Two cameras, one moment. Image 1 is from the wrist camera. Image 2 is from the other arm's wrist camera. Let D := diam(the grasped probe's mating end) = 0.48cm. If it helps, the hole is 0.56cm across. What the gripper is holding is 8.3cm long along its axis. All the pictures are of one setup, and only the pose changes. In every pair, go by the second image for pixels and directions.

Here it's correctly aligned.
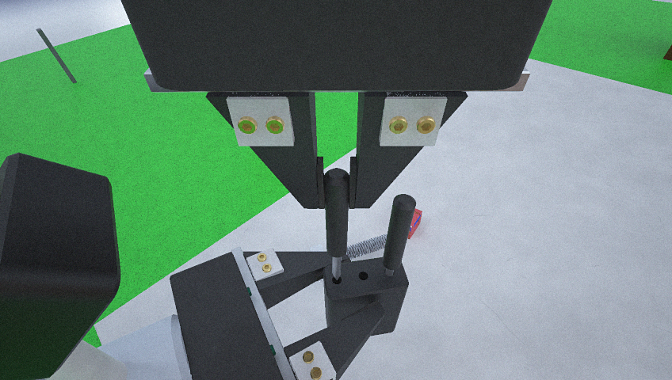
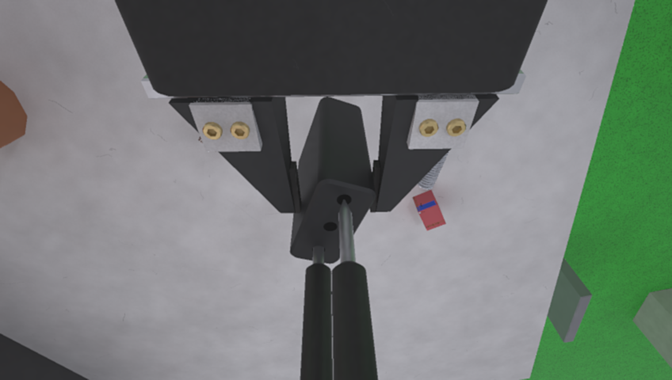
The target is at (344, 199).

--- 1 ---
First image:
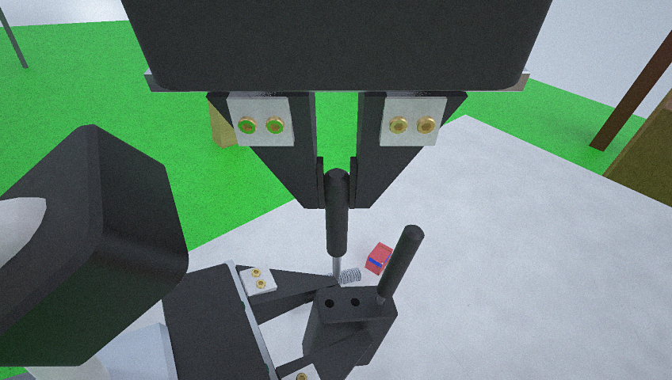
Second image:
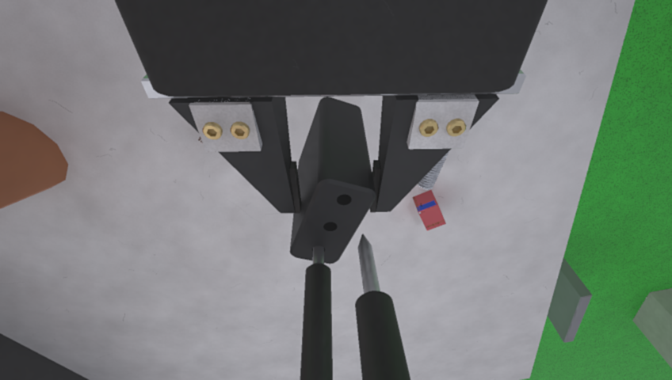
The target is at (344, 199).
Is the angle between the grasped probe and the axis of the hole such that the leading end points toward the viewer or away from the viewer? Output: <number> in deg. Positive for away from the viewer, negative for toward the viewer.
+13
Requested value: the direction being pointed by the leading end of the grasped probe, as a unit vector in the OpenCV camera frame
[-0.03, -0.49, 0.87]
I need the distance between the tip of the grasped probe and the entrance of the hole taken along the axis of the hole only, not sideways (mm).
11.8 mm

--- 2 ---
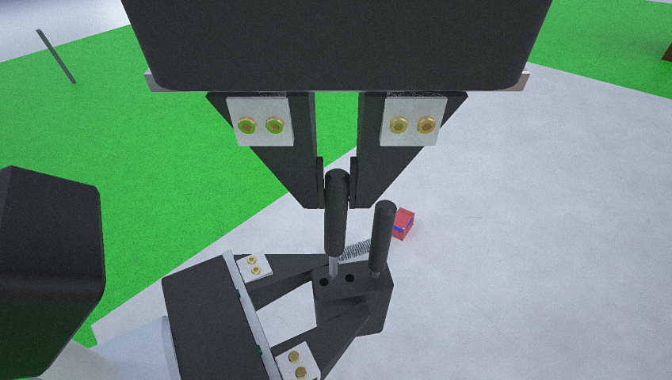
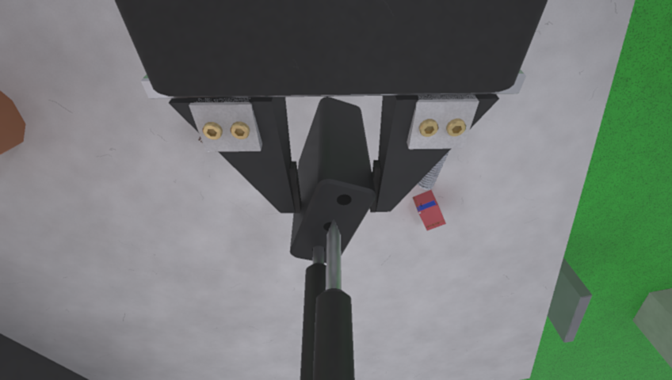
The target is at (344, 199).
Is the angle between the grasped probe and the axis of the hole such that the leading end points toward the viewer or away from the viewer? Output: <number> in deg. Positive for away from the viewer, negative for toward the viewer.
-1
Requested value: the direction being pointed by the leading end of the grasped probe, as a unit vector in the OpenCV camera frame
[-0.01, -0.69, 0.72]
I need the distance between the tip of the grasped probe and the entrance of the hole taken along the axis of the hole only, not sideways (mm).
6.2 mm

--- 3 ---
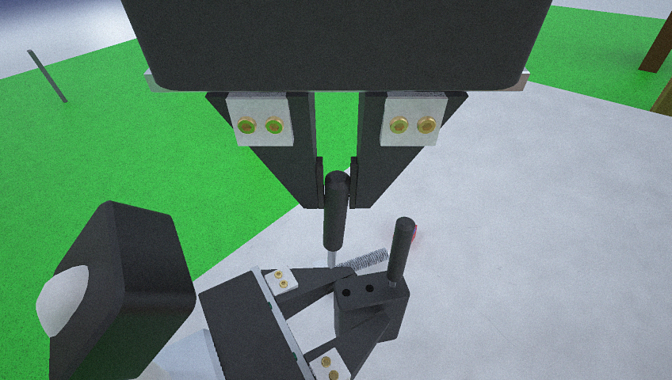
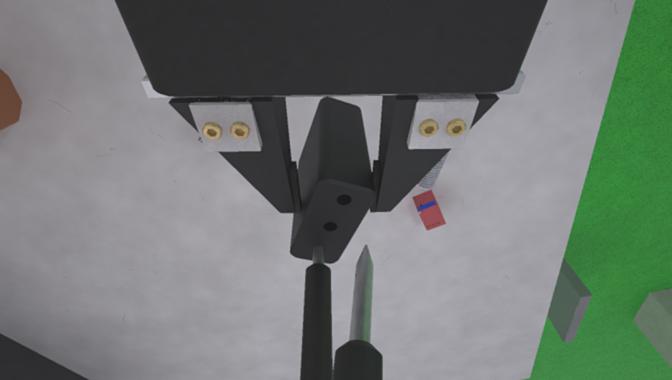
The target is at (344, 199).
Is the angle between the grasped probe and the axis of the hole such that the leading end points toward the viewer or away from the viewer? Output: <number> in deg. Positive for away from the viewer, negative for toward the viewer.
+3
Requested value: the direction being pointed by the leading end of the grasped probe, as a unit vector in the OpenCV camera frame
[0.12, -0.64, 0.76]
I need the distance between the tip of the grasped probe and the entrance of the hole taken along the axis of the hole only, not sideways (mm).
27.6 mm
